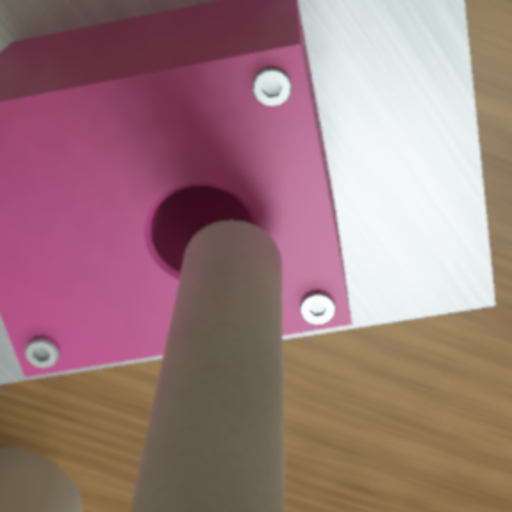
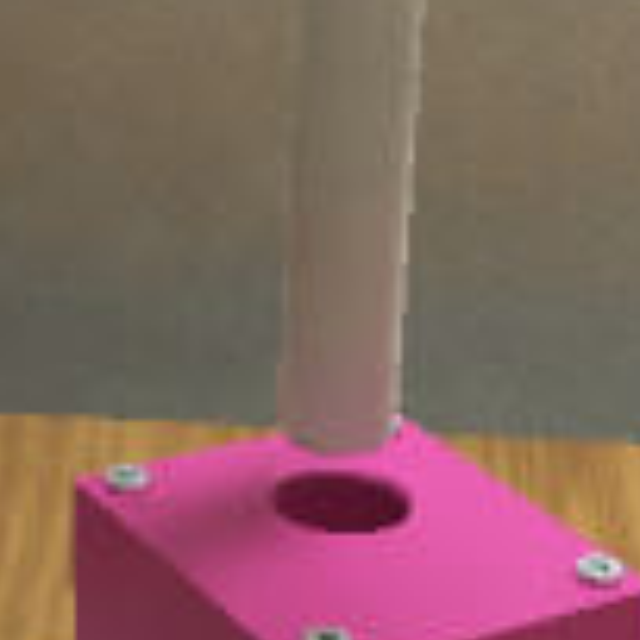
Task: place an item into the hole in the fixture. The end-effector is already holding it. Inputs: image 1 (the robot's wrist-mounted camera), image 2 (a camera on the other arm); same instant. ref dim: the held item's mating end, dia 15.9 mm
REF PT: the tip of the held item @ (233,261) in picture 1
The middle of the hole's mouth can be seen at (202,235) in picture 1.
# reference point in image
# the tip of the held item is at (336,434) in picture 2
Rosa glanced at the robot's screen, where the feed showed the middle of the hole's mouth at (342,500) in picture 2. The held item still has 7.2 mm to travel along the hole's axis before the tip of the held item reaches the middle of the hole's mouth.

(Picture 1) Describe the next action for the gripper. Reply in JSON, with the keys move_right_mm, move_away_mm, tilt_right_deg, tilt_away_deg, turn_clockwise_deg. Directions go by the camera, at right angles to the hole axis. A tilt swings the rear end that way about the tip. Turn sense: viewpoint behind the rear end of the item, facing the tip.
{"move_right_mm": -5.7, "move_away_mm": 0.0, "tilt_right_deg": 0, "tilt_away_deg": 0, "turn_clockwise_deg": 0}
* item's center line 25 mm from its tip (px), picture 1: (224,353)
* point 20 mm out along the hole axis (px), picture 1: (190,298)
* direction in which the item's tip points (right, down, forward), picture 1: [0.01, -0.41, 0.91]
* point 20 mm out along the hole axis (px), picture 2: (350,363)
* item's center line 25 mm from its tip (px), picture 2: (345,258)
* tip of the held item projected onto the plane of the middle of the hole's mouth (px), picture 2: (334,482)
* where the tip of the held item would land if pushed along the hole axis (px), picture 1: (235,240)
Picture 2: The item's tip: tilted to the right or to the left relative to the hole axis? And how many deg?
0.1 deg right
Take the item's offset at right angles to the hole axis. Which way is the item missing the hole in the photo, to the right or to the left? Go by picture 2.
It's missing it to the left.
